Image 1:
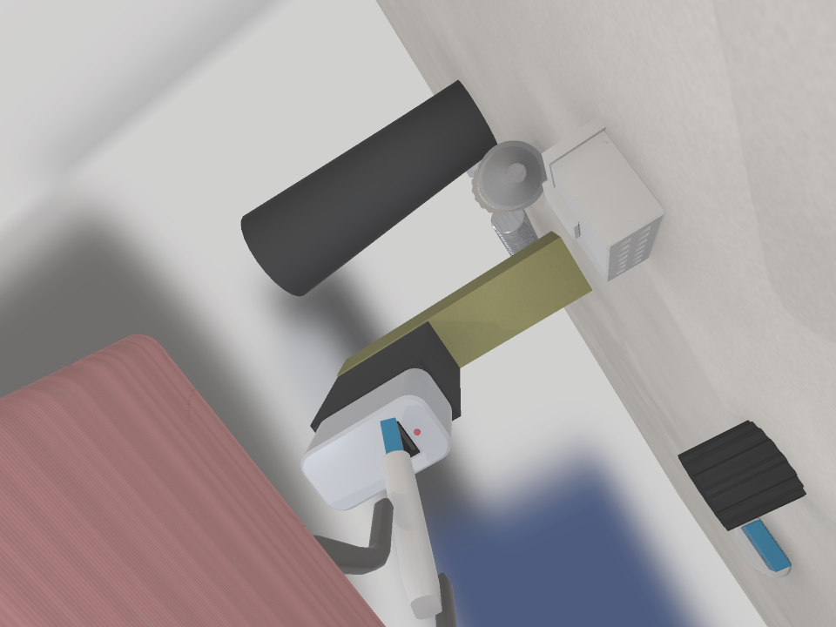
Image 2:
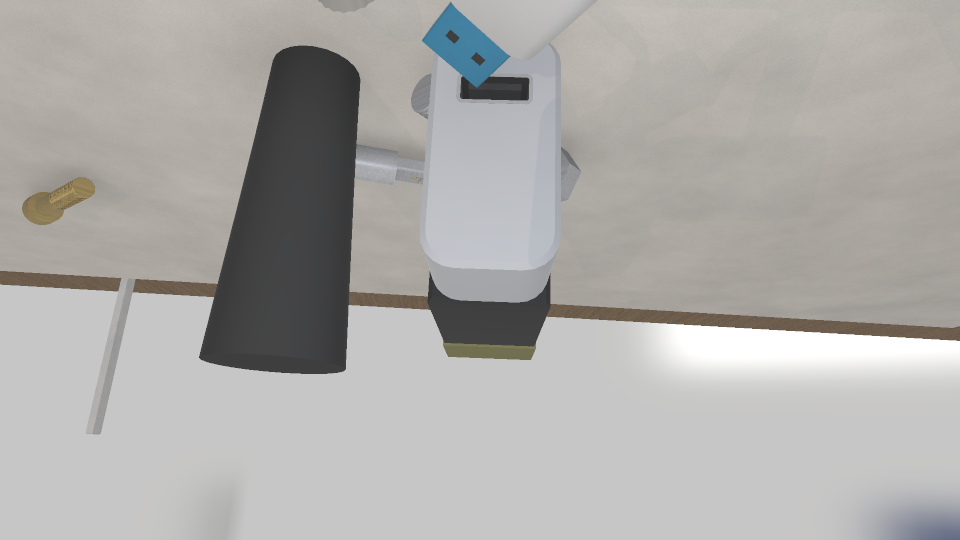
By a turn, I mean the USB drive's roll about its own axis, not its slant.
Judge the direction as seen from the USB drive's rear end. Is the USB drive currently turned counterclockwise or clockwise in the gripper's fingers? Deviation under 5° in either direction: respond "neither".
clockwise
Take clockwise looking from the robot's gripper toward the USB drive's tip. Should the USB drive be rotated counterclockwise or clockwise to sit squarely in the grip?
counterclockwise
